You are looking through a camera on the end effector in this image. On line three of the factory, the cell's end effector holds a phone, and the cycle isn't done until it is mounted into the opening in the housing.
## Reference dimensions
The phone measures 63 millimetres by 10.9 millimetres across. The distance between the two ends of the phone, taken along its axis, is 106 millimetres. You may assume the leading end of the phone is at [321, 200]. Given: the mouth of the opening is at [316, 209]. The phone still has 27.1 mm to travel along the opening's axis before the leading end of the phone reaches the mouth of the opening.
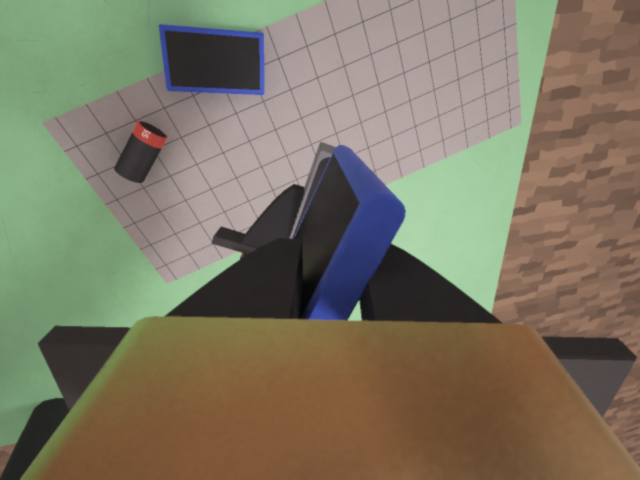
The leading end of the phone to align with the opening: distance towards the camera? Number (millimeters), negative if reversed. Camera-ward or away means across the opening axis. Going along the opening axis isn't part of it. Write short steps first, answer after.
Tip at [321, 200], opening at [316, 209]
Gap along the axis ≈ 27.1 mm
Pushed straight in, it lands at [320, 185]
Its miss has a component of 24.0 px towards the camera
Scale that way ≈ 1.53 px/mm
Offset = 24.0 / 1.53 = 15.7 mm
Final answer: -15.7
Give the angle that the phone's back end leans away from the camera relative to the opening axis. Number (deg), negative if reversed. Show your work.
If it were straight, the phone would be seen about 20° from end-on
It's seen about 15° from end-on
Its back end leans 20 - 15 = 5° towards the camera, so its tip points away from the camera
Final answer: -5
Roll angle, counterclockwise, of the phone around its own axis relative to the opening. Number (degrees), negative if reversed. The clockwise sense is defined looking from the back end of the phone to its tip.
-5
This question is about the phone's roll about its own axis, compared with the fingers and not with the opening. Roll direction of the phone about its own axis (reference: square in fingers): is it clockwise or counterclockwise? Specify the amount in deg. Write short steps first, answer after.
Across its tip, its midline runs from [313, 197] to [329, 204]
Square in the fingers, that would run from [312, 200] to [329, 200]
So it's rolled about 24° clockwise
Final answer: 24° clockwise
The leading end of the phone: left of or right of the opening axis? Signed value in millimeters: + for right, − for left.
3.0
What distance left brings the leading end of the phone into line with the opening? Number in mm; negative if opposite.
3.0
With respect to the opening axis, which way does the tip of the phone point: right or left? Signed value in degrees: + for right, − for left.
-2
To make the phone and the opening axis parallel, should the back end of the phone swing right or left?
left
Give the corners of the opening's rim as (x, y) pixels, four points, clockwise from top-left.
[322, 153], [347, 163], [310, 257], [288, 250]
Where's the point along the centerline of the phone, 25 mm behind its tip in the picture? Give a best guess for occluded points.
[323, 214]
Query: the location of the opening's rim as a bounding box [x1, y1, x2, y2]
[288, 153, 347, 257]
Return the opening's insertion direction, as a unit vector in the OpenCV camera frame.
[0.00, -0.45, 0.89]
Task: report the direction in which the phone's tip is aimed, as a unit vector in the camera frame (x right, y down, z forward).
[-0.03, -0.36, 0.93]
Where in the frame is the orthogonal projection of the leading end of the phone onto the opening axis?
[315, 227]
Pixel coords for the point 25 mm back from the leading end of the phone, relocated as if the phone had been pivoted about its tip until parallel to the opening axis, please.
[321, 219]
